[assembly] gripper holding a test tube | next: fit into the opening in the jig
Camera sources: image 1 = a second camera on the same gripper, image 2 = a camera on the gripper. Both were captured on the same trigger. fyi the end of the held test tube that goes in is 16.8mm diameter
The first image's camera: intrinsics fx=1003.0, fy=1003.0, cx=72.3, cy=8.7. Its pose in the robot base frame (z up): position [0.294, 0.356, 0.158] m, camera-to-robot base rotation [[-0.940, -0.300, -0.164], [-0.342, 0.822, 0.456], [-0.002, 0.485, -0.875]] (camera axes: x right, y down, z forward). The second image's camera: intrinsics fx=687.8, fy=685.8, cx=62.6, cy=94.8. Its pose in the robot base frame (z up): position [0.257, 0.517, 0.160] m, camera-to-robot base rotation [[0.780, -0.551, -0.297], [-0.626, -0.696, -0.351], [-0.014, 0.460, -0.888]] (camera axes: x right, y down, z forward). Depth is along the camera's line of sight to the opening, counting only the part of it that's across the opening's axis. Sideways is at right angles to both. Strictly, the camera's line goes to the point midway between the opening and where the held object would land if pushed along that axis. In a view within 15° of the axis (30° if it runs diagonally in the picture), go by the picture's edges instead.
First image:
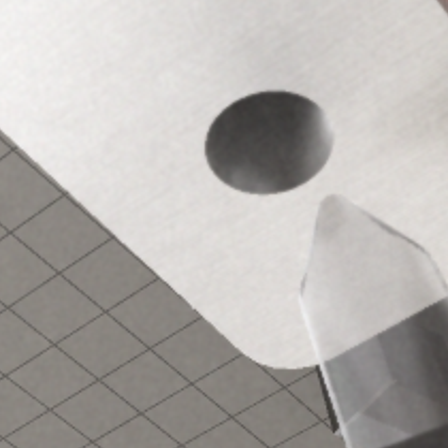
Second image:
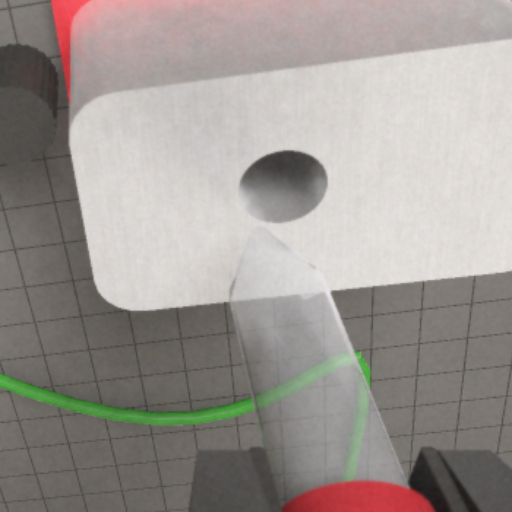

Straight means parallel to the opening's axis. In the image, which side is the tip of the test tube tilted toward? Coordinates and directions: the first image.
Left

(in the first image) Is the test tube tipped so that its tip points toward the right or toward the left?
Its tip points toward the left.

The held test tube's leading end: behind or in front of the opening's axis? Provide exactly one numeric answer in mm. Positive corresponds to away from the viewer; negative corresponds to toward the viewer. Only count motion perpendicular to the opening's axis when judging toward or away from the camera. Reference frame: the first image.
5.5

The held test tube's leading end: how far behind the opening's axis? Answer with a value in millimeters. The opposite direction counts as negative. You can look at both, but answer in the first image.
5.5
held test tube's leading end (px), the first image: (333, 206)
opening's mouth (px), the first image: (269, 144)
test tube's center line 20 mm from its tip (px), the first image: (381, 318)
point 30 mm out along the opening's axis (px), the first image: (313, 303)
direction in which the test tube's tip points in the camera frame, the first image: [-0.05, -0.48, 0.88]
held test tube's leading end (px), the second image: (258, 234)
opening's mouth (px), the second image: (282, 187)
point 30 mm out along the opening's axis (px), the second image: (331, 292)
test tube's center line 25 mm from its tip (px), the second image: (291, 337)
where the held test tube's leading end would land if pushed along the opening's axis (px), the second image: (247, 205)
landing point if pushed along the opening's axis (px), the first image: (318, 162)
